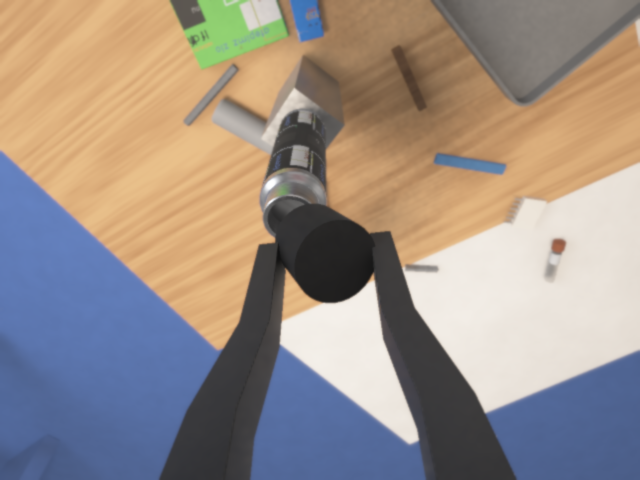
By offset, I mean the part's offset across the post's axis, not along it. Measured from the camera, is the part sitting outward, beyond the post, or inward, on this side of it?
Inward
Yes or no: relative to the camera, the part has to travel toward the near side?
No
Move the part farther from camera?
Yes
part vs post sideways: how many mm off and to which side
8.0 mm, right
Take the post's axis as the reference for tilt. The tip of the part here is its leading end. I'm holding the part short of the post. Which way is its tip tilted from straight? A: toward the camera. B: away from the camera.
B
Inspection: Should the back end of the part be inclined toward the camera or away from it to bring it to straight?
The back end should be inclined 19° away from the camera.
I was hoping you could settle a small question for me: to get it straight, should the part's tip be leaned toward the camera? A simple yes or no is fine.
Yes
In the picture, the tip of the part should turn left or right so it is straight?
right
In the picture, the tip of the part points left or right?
left
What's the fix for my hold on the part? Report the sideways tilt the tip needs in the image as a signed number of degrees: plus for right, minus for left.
18°
